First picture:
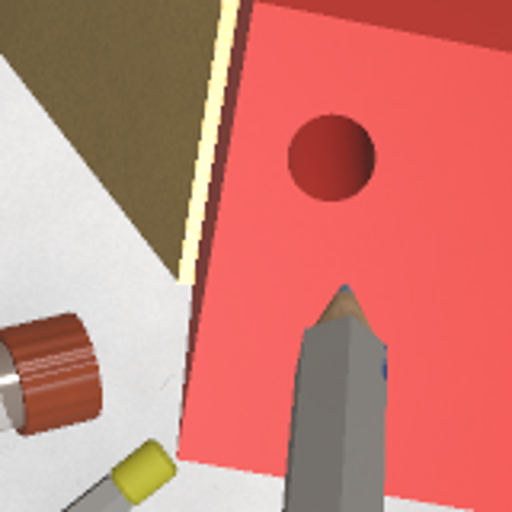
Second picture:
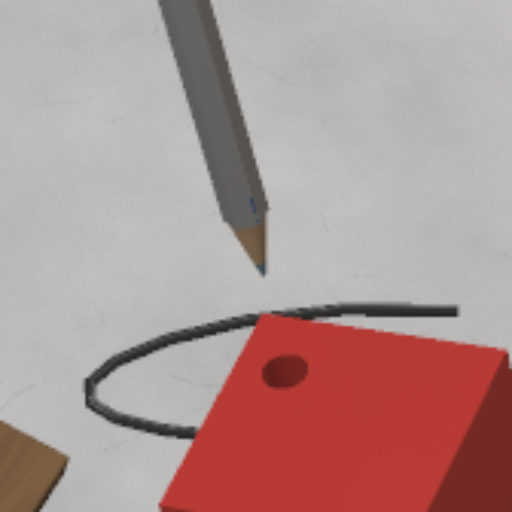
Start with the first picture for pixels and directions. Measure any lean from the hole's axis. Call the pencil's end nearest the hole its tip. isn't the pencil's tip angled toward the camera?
no
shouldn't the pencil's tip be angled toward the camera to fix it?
yes
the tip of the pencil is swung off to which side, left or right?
right
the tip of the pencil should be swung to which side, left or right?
left
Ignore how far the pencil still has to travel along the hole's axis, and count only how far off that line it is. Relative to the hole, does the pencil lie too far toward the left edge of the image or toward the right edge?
It lies too far toward the right edge.
